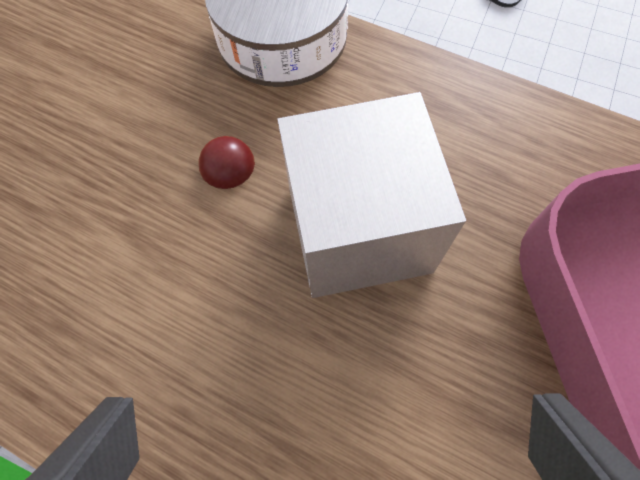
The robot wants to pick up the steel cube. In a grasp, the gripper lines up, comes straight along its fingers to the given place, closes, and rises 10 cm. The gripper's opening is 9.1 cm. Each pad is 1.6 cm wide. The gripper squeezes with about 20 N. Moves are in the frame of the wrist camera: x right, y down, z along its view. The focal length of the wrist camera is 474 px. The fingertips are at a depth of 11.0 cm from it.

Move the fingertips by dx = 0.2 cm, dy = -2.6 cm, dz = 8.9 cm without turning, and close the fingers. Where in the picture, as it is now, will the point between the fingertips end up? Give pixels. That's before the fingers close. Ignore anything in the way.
[330, 282]

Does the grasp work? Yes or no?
No

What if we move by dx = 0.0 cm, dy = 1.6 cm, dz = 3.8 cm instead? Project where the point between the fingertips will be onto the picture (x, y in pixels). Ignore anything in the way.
[328, 428]

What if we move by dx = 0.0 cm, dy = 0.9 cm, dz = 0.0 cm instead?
[331, 464]

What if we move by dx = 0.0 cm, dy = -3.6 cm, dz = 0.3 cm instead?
[331, 270]

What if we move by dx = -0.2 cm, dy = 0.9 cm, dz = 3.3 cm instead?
[323, 413]

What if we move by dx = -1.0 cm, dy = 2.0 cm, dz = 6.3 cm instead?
[299, 412]
